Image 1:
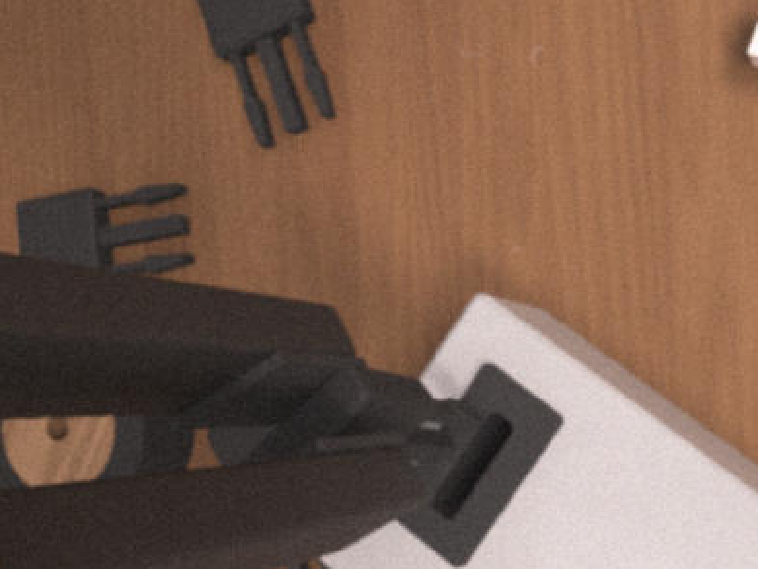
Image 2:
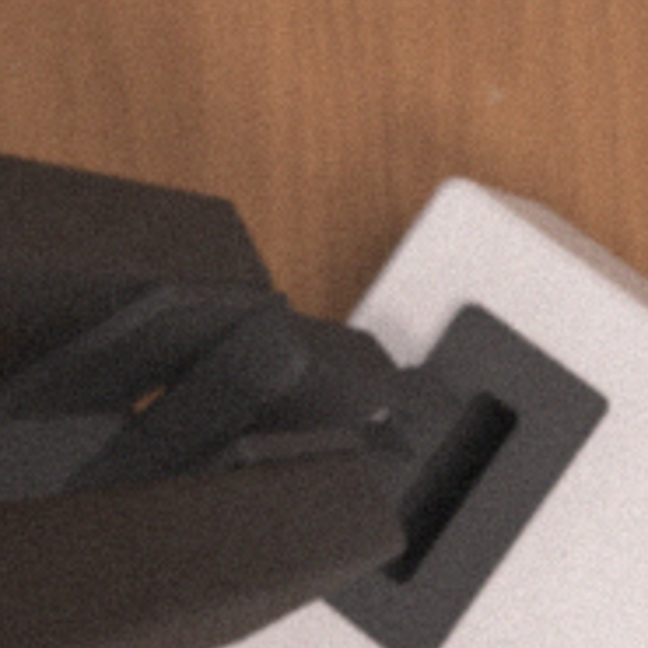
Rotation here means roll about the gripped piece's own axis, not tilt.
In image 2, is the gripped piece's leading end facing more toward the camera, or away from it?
away
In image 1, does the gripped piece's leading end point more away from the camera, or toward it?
away
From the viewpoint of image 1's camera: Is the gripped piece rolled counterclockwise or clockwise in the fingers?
counterclockwise
